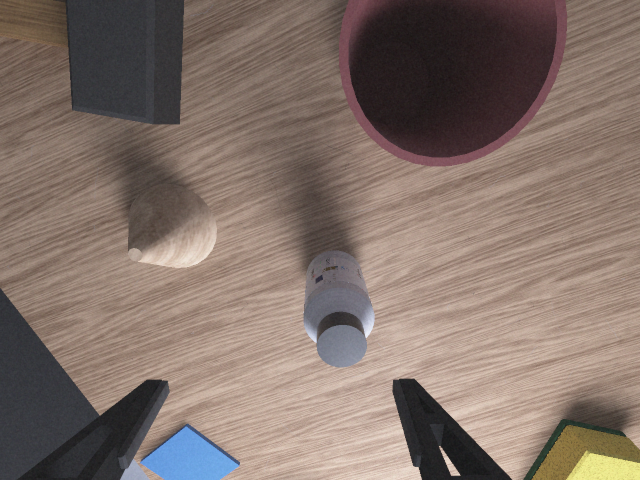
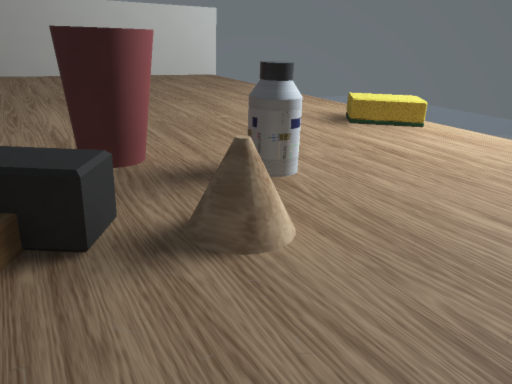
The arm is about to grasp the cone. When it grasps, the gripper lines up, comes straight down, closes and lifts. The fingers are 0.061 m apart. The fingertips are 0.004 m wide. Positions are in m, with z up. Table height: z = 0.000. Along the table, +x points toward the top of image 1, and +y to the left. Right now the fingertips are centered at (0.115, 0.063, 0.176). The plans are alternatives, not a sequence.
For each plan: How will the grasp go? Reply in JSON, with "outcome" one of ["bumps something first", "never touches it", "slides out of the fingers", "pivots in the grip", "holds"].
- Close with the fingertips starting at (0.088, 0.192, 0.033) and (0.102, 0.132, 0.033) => {"outcome": "slides out of the fingers"}
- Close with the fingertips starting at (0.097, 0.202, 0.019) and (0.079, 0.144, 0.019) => {"outcome": "slides out of the fingers"}
